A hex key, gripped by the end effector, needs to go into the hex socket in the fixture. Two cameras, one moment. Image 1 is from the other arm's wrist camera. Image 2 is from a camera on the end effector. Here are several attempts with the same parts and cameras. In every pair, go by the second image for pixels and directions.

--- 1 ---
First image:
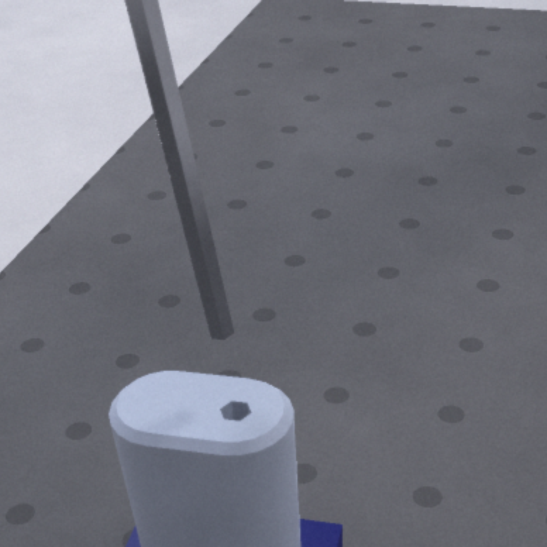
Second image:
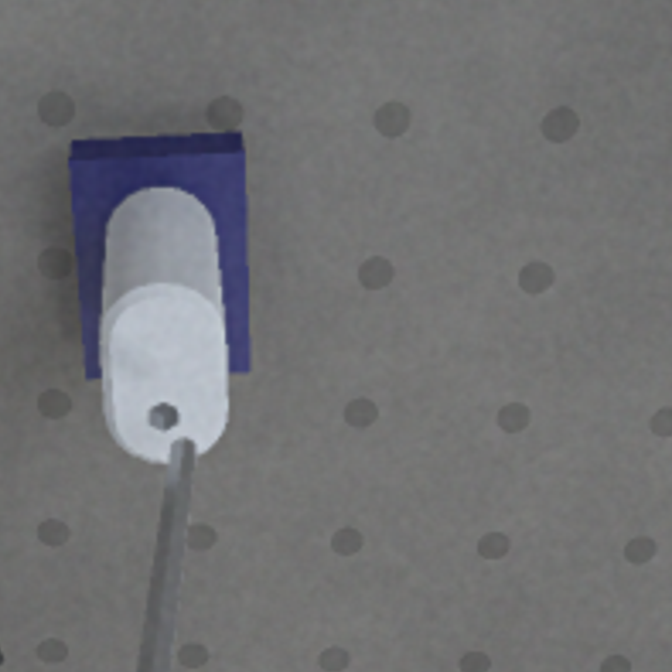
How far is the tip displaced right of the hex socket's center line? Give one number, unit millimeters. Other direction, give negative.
2.4

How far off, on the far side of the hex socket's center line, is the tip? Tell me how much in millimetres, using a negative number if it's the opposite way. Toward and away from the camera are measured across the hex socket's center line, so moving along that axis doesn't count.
-1.5

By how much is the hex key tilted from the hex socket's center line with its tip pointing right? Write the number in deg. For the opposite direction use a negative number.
4

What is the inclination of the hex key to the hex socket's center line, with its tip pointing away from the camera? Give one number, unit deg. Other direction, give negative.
4

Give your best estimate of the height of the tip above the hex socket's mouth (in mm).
10.5 mm

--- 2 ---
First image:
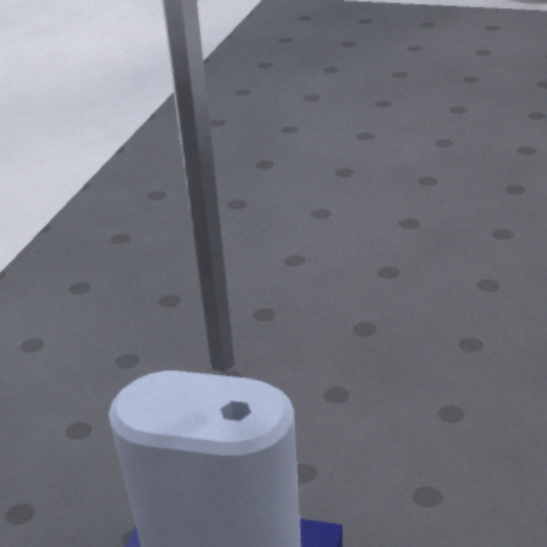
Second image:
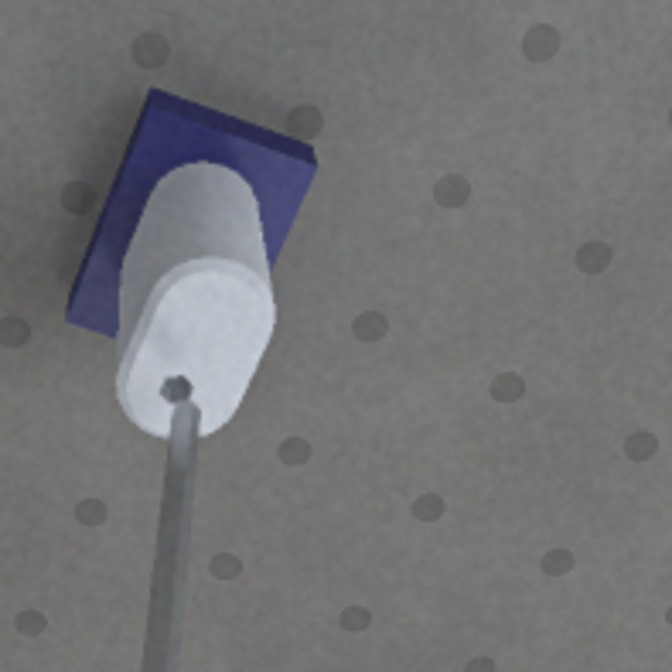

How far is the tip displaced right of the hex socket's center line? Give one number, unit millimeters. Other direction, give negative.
1.1

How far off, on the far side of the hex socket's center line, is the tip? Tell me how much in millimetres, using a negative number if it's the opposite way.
-1.0

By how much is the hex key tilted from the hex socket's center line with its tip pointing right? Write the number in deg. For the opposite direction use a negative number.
4

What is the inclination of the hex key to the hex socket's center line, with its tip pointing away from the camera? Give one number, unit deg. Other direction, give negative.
0

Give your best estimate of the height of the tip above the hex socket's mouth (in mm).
7.0 mm
